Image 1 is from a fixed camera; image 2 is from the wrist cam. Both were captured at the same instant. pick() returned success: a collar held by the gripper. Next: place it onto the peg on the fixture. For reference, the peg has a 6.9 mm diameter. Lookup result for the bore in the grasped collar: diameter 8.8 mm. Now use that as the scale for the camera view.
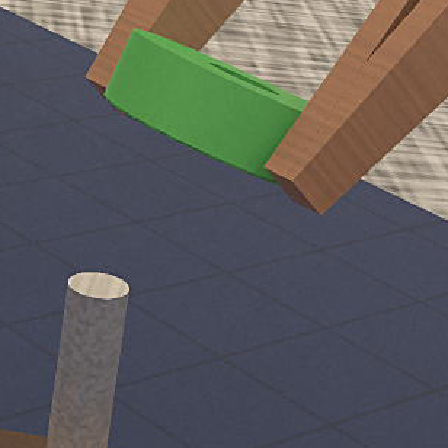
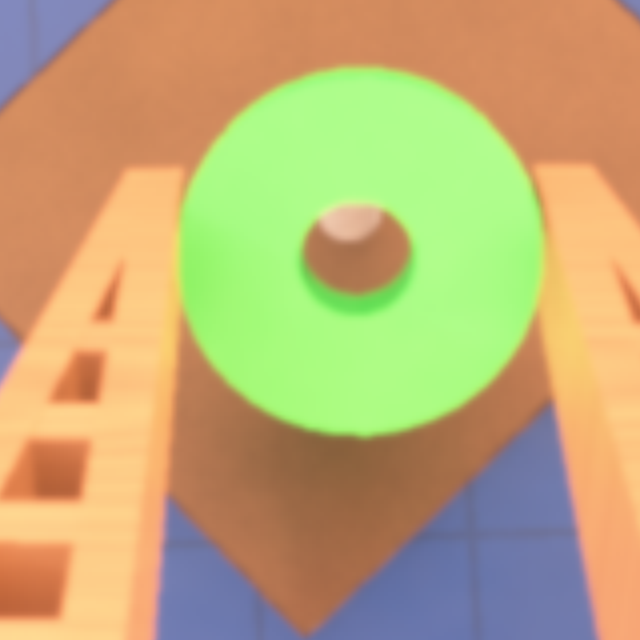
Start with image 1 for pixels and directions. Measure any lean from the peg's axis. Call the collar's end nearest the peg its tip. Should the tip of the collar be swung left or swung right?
It should be swung right.

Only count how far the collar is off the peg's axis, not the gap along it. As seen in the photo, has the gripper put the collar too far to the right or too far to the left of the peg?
It has put it too far to the right.

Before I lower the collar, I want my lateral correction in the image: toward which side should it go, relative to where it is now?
The left.

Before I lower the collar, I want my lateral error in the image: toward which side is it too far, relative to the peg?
The right.

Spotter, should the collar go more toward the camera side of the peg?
Yes

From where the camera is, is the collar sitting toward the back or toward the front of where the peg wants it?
back

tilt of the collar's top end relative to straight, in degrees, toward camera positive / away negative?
-13°
